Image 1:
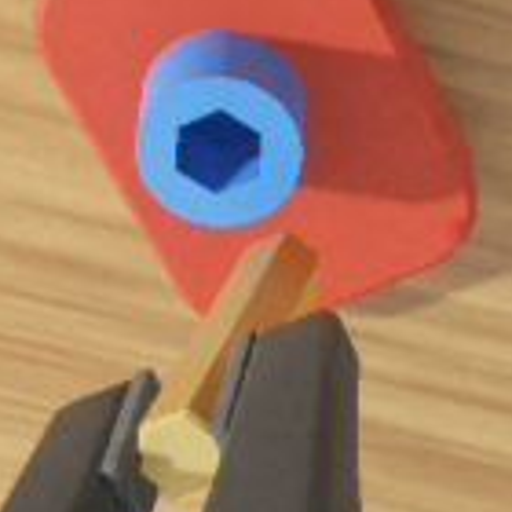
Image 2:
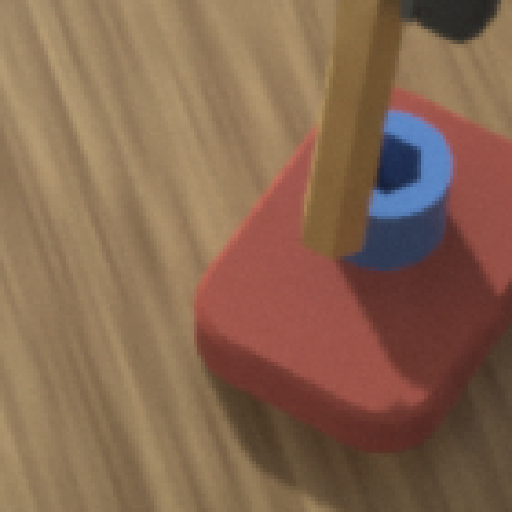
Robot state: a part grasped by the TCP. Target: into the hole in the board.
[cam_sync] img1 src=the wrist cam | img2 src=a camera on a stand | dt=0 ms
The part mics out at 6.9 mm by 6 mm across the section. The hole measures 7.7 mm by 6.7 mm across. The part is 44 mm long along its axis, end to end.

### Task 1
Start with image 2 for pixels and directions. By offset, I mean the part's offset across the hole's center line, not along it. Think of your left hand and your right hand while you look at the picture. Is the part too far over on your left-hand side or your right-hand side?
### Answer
It's too far over on the left-hand side.

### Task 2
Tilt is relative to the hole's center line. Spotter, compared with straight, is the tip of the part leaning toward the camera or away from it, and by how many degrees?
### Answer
Toward the camera, 13.0°

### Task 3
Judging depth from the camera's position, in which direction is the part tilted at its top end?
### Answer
Away from the camera's position

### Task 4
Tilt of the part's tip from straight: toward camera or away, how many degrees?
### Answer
Toward, 13.0°

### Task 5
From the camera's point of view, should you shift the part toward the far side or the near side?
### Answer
The far side

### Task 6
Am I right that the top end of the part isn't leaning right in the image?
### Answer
No
